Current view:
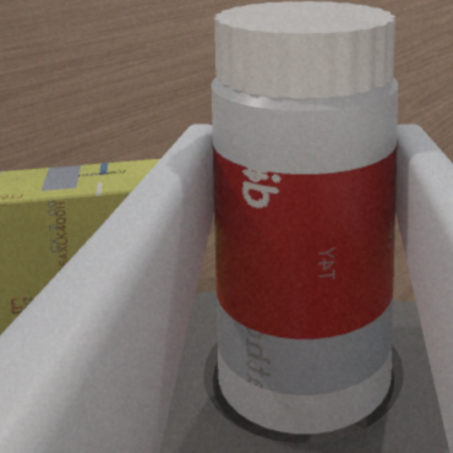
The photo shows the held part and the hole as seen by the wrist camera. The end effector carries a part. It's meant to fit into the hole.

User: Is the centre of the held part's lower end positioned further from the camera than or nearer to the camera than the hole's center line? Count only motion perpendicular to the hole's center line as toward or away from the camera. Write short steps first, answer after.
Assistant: Lower end at (304, 375), hole at (303, 365)
Gap along the axis ≈ 2.0 mm
Pushed straight in, it lands at (304, 383)
Its miss has a component of 18.0 px nearer to the camera
Scale that way ≈ 3.0 px/mm
Offset = 18.0 / 3.0 = 6.0 mm
Answer: nearer

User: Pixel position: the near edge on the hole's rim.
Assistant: (303, 435)

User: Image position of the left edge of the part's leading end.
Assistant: (228, 375)

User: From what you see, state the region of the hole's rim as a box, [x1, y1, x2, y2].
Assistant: [212, 312, 394, 435]

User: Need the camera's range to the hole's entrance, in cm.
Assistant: 18.2 cm
